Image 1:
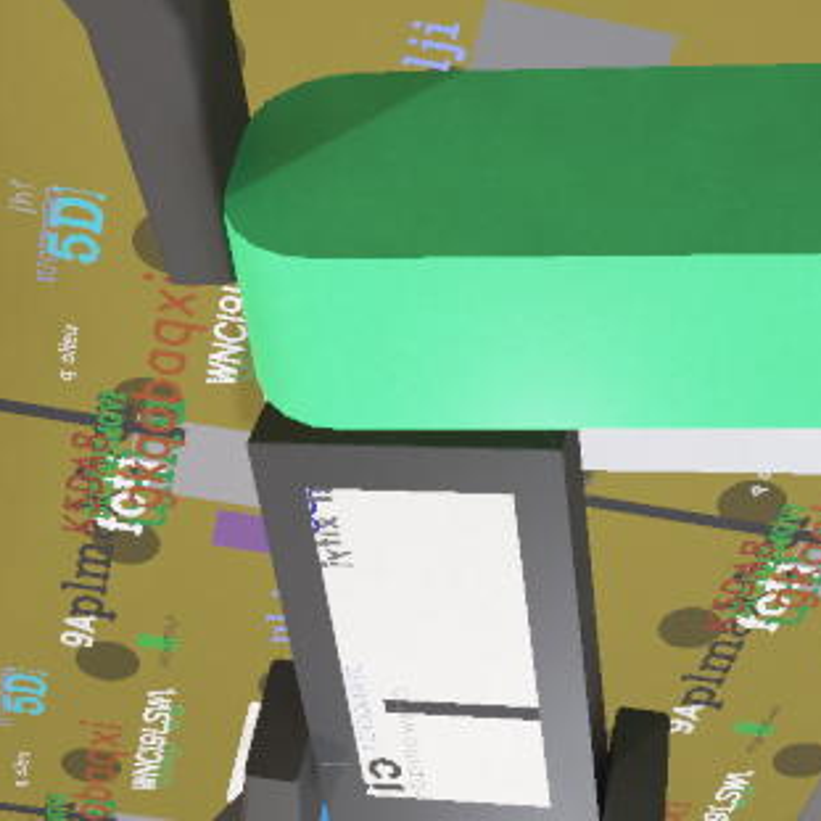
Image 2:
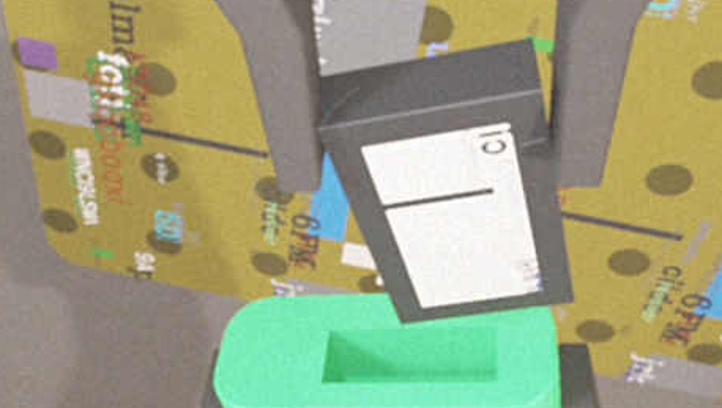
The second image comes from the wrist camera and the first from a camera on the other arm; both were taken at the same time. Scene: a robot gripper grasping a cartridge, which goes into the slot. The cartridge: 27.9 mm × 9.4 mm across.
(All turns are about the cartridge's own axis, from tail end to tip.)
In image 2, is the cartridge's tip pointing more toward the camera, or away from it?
Away
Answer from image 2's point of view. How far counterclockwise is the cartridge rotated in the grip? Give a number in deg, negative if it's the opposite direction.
3
